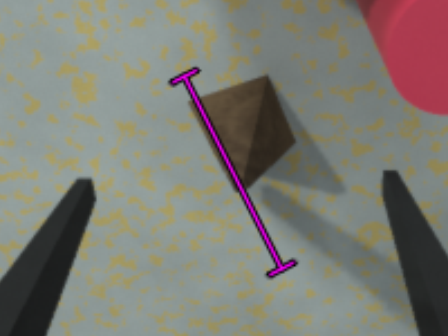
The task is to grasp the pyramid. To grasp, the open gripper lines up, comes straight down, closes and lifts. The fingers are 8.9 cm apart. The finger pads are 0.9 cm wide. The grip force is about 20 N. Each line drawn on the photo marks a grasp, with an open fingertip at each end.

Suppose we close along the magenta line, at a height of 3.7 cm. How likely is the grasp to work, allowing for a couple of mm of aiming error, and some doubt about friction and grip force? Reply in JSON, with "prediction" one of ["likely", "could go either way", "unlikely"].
{"prediction": "likely"}
